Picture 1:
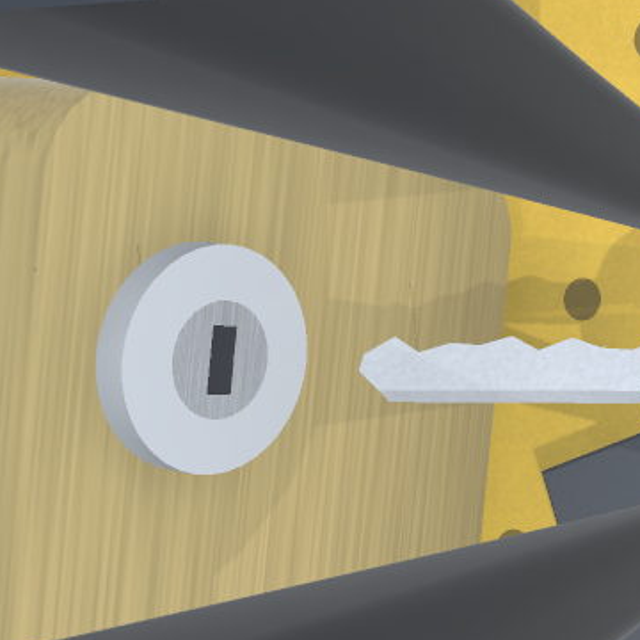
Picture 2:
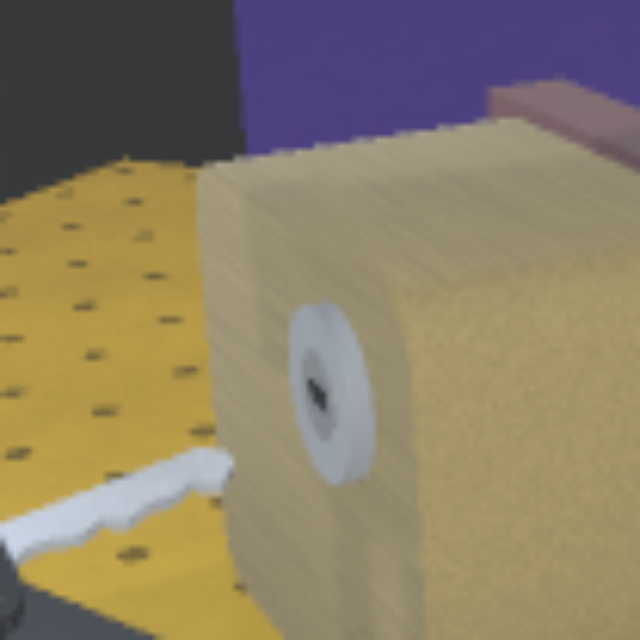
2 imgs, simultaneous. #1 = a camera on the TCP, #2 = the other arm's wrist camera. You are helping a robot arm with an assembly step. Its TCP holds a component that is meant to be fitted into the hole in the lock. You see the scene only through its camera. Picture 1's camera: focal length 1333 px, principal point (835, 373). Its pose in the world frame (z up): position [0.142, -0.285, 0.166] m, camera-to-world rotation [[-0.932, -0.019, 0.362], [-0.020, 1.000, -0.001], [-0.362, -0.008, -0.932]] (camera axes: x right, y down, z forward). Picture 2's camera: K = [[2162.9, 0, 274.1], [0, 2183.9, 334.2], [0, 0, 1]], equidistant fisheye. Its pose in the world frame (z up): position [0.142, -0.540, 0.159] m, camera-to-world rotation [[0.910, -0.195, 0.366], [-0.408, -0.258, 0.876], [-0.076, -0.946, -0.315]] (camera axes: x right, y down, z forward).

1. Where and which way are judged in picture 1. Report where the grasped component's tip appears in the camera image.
(367, 368)

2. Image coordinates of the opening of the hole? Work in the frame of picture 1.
(221, 360)

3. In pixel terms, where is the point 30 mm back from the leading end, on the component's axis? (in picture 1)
(627, 368)

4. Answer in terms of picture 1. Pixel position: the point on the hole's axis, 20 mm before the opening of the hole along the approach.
(371, 382)

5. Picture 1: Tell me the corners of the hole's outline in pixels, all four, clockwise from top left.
(212, 325), (236, 326), (230, 394), (206, 394)

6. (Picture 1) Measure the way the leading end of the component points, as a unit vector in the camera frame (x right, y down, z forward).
[-0.97, 0.00, 0.23]

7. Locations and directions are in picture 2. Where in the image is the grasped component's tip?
(231, 462)

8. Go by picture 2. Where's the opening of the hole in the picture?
(318, 395)

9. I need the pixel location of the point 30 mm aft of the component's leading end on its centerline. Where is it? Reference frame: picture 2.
(29, 541)

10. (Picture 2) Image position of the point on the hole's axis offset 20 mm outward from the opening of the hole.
(178, 422)

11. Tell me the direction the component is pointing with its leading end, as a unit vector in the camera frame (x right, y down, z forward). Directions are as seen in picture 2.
[0.88, -0.33, 0.34]

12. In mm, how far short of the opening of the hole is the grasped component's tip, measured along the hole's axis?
13.4 mm

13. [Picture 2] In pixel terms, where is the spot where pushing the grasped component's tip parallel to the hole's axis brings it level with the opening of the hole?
(323, 444)

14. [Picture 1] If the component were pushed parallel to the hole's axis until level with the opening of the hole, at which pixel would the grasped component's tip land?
(271, 354)

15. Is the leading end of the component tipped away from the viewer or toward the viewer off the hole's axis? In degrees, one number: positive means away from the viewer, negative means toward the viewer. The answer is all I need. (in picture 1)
-7.3

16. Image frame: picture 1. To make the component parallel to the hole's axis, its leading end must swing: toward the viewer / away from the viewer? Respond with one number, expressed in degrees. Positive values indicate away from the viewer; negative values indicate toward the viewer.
7.3

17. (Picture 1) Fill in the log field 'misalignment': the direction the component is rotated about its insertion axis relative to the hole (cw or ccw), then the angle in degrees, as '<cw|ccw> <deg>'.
cw 30.2

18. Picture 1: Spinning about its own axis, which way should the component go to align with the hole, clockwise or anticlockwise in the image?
It should go anticlockwise.

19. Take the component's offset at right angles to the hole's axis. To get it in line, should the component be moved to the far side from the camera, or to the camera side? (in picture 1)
To the camera side, 6.9 mm.

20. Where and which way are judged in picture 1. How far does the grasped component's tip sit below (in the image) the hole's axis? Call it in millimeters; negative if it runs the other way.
-1.3

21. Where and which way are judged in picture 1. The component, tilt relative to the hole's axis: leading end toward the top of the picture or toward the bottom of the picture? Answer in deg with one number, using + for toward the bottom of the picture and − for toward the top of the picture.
7.3

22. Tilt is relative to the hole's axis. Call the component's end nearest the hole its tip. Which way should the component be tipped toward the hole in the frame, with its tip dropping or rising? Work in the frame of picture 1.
rising
